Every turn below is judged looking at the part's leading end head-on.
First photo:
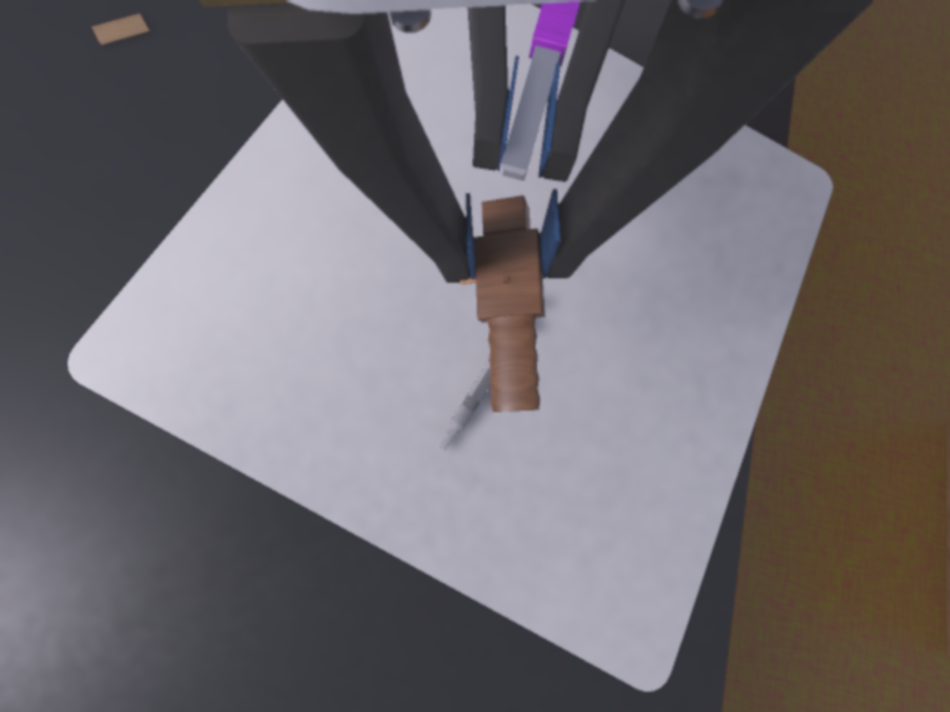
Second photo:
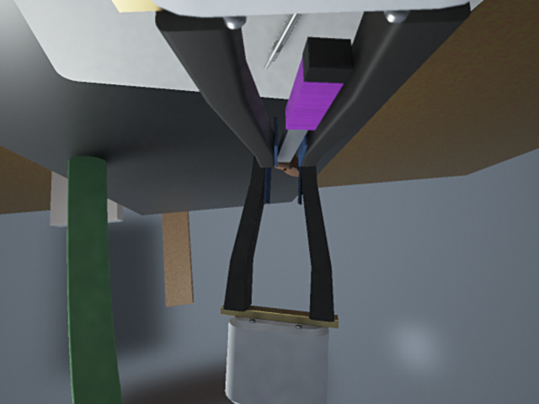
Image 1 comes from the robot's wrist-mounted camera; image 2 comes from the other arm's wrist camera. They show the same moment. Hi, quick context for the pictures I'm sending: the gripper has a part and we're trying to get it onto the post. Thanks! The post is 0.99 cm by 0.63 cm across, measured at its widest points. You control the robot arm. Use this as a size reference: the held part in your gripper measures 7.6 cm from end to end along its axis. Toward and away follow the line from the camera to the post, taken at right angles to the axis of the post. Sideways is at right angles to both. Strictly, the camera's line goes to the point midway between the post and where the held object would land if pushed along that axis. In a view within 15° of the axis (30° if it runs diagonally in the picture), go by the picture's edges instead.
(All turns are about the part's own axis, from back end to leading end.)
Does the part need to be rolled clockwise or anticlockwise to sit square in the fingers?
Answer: anticlockwise

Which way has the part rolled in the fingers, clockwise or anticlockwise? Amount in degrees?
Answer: 14.4° clockwise
